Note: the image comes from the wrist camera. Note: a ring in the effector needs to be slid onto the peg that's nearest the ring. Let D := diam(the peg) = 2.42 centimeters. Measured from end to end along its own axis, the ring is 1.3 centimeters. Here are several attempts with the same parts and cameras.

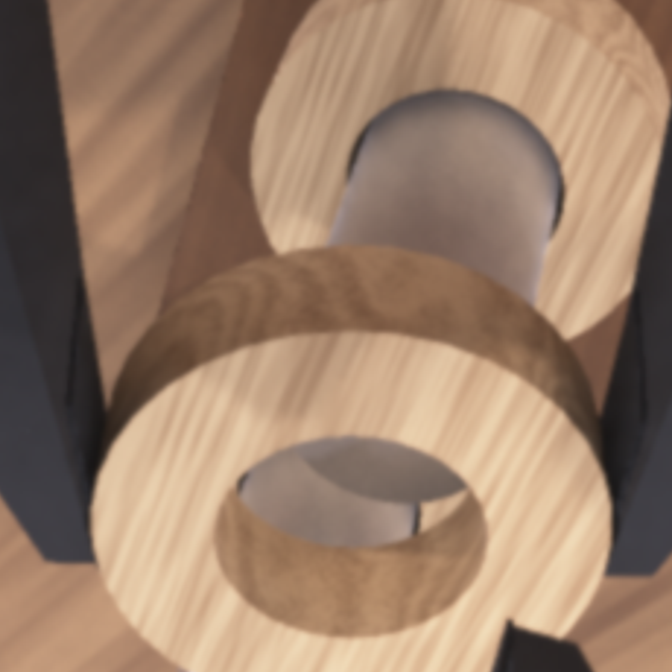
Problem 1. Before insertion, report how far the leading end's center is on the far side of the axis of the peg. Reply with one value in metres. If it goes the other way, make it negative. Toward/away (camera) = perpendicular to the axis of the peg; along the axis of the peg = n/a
+0.0010

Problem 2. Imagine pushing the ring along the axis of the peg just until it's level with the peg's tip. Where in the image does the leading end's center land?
(363, 412)

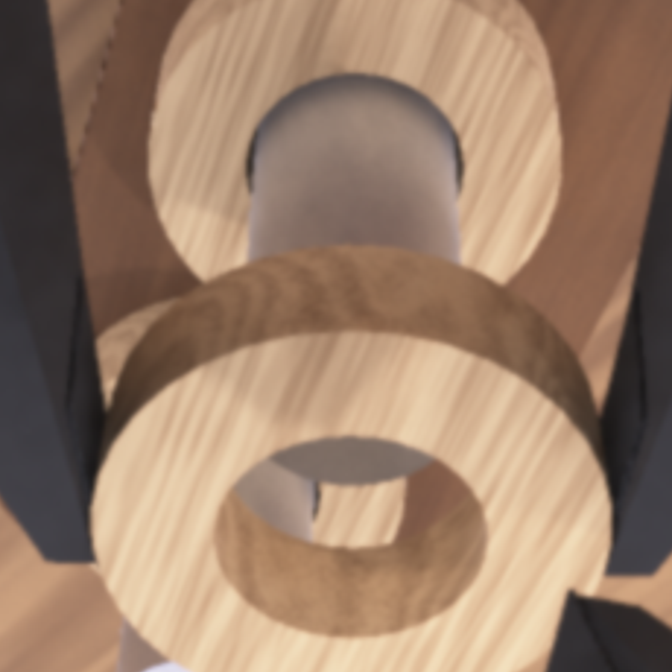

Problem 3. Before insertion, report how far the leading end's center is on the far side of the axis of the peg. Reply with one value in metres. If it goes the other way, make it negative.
0.0000

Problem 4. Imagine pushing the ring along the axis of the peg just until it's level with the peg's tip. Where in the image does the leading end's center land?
(352, 398)

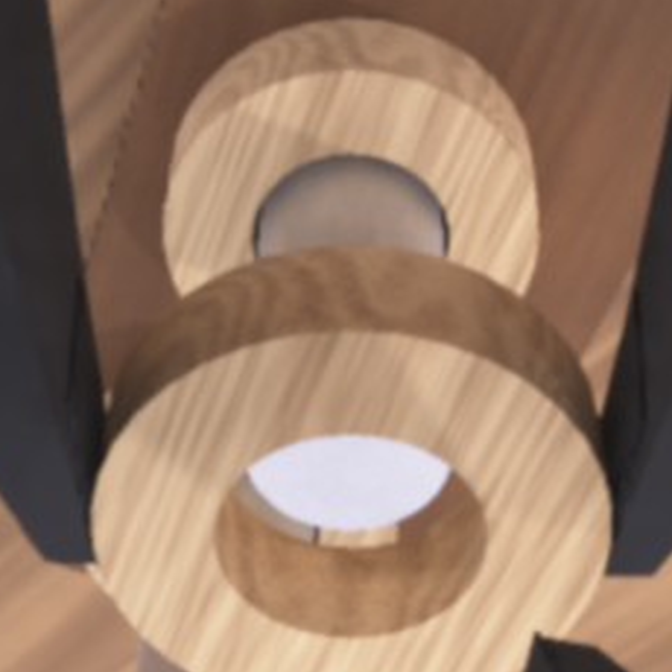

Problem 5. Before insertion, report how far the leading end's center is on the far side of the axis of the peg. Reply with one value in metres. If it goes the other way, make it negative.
-0.0186

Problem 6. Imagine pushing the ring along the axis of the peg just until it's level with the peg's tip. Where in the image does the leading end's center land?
(353, 321)

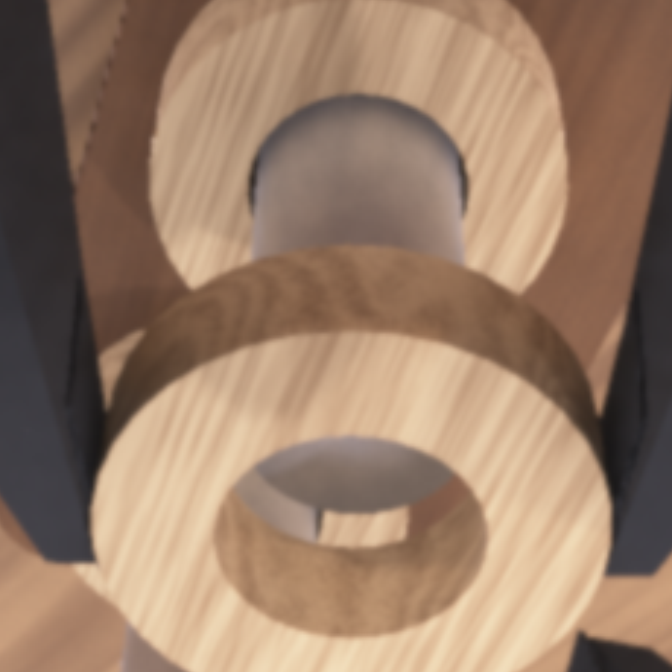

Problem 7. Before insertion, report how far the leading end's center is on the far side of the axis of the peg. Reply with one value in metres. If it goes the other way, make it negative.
-0.0004

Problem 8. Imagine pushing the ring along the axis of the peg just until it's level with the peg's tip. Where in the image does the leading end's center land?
(352, 423)

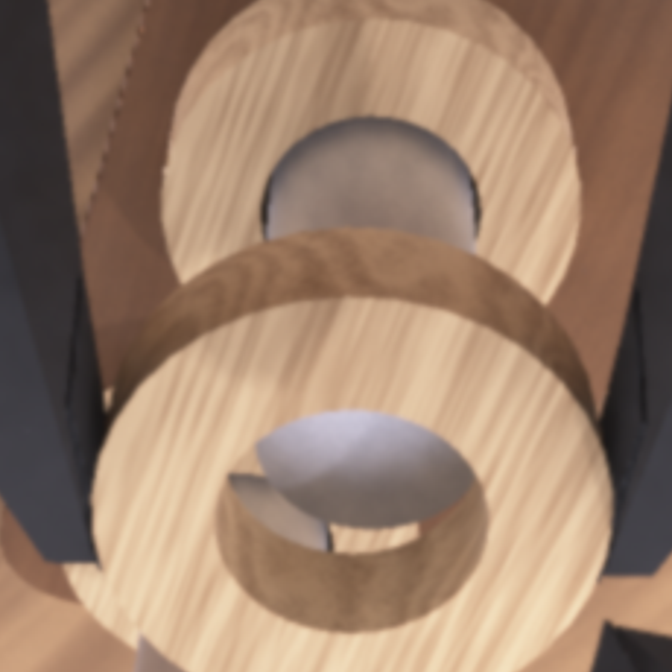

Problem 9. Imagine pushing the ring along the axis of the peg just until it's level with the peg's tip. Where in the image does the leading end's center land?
(351, 438)

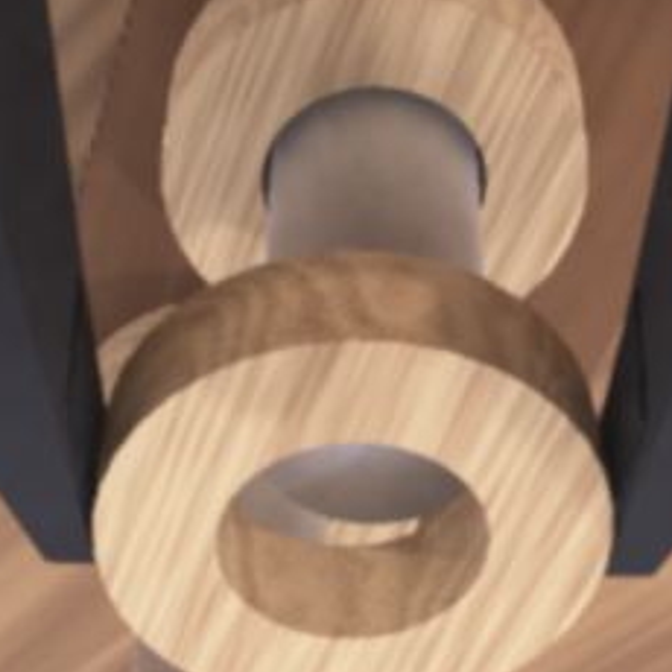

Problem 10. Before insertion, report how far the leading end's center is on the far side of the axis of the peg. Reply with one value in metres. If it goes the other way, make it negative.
0.0000

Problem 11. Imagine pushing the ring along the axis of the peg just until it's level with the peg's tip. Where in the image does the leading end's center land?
(349, 440)

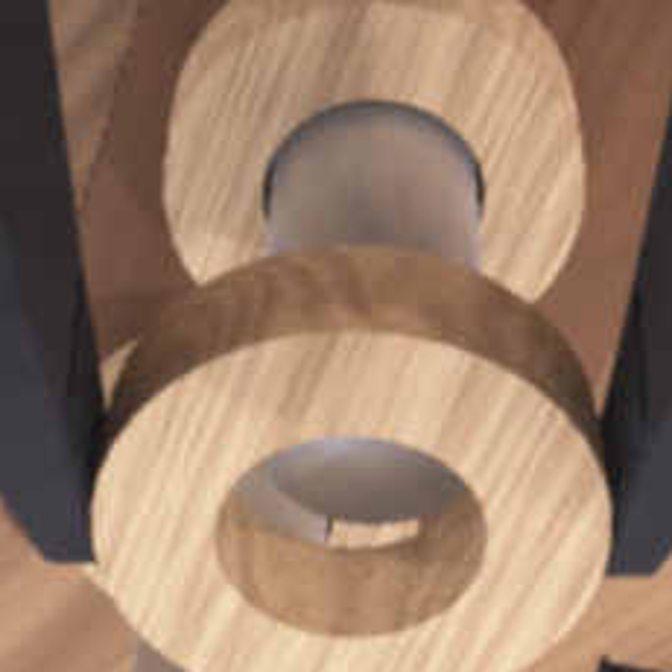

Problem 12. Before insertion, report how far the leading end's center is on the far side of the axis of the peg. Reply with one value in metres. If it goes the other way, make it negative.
-0.0007

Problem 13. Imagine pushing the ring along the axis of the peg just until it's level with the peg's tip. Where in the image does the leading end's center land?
(352, 433)

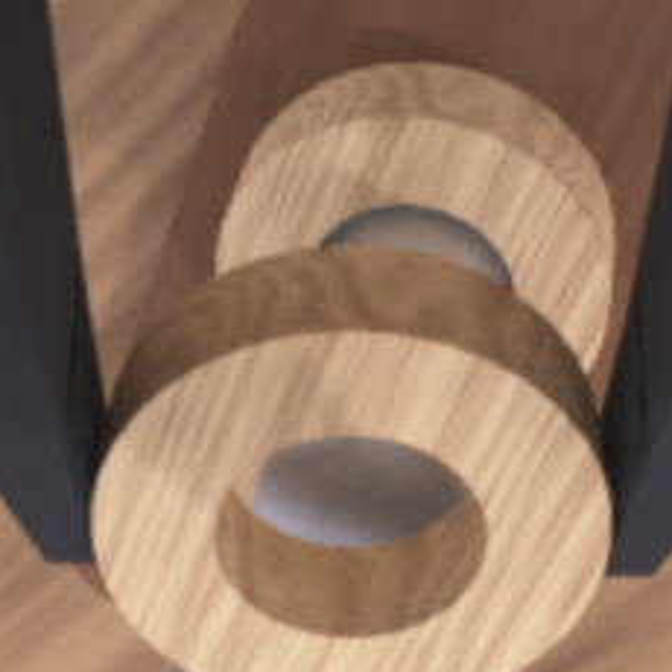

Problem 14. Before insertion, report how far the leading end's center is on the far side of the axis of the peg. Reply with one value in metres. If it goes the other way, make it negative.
-0.0149

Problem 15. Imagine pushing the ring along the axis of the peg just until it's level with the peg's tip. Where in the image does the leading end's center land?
(360, 413)
